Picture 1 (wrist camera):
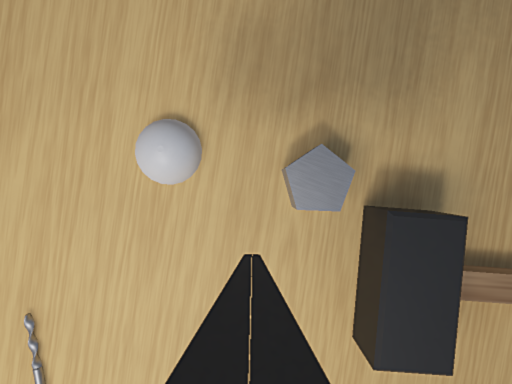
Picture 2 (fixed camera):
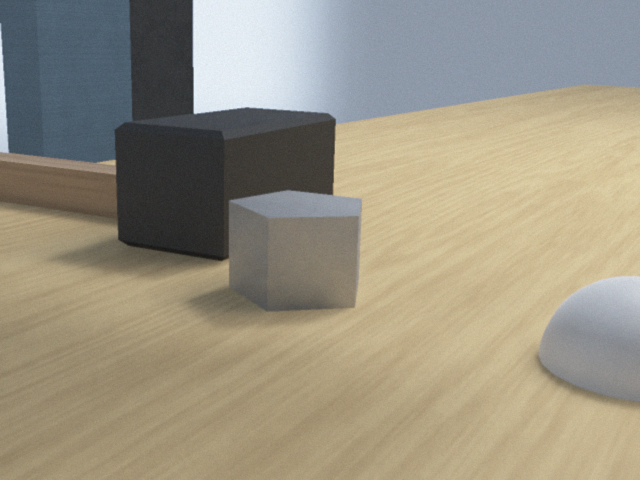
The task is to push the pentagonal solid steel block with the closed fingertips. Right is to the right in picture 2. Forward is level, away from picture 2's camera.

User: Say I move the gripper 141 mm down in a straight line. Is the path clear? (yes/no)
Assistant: no
